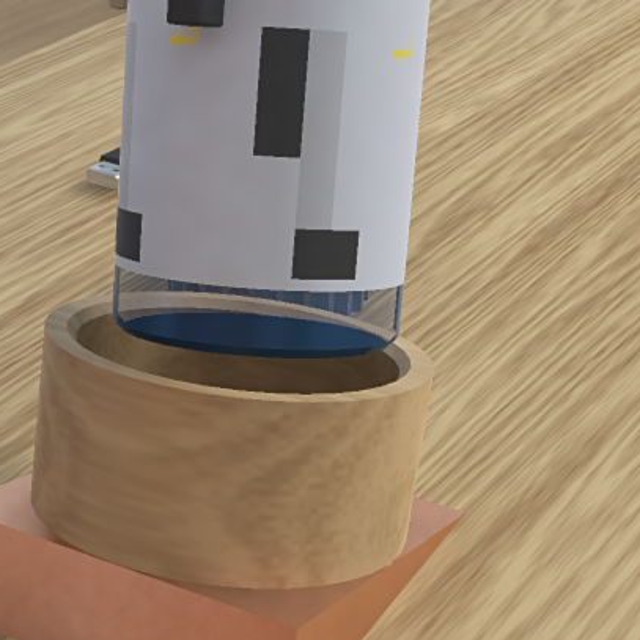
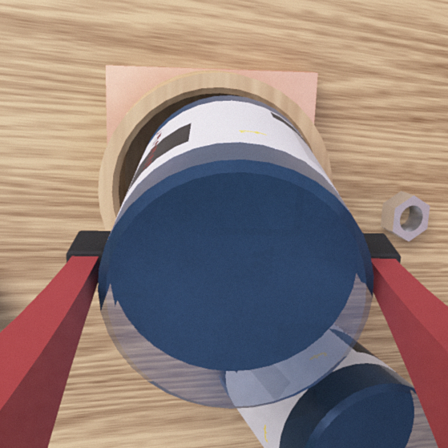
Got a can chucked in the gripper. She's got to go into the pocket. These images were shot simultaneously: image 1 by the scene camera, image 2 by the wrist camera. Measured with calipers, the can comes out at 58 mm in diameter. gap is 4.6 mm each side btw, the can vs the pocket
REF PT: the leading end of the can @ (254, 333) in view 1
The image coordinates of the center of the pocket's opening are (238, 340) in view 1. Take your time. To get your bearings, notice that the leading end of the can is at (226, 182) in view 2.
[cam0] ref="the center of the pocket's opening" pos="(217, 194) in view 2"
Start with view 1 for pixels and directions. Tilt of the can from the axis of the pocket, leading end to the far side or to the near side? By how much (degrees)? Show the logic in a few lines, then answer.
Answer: If it were straight, the can would be seen about 75° from end-on
It's seen about 81° from end-on
Its back end leans 81 - 75 = 6° to the far side, so its leading end points to the near side
=> 6° to the near side
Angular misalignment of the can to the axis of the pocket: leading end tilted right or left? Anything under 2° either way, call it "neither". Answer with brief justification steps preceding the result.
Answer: Leading end at (254, 333)
50 mm back along its center line: (272, 81)
If it were straight, that would be at (285, 84)
The difference has a component of 13.2 px left
At about 5.15 px/mm, that's 13.2 / 5.15 = 2.6 mm
Its back end leans asin(2.6 / 50) = 3° that way, so its leading end points right
=> Right
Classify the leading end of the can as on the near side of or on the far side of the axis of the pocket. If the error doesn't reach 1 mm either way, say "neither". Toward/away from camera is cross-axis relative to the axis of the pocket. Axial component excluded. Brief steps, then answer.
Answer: View 1: leading end at (254, 333), pocket at (238, 340)
View 2: leading end at (226, 182), pocket at (217, 194)
Let g be the gap along the axis, d the offset away from view 1's camera, and s the offset to the right in view 1
s ≈ 2.9 mm
In view 1 it looks 1.7 mm out along the axis: 0.97 g + 0.26 d = 1.7
In view 2 it looks 4.4 mm across the axis (right is positive): -0.99 d - 0.12 s = 4.4
Solving: g = 3.0 mm, d = -4.8 mm
=> Near side
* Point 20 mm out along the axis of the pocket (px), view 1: (250, 245)
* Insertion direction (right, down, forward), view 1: [-0.10, 0.94, 0.31]
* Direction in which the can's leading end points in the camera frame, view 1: [-0.06, 0.97, 0.22]
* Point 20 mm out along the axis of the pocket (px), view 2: (222, 207)
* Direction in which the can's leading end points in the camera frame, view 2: [-0.02, -0.37, 0.93]
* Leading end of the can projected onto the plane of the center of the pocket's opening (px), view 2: (226, 180)
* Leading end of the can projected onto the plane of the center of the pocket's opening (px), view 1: (252, 348)
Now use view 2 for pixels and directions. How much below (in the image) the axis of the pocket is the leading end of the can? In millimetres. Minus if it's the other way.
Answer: -4.7
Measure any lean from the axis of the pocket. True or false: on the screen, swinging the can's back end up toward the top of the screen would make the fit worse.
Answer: False
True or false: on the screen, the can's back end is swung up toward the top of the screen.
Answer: False
